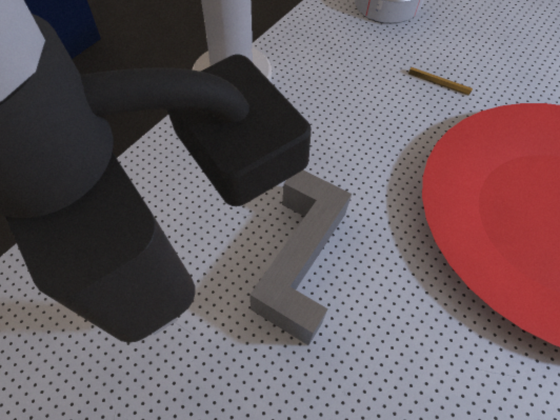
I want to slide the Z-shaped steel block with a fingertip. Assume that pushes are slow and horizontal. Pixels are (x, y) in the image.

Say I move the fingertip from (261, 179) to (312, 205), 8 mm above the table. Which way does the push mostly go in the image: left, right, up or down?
right

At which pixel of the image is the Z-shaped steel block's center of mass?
(302, 250)

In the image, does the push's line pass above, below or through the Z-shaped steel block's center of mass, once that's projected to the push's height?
Above it

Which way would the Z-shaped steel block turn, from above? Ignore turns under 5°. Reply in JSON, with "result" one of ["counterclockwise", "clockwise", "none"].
{"result": "clockwise"}
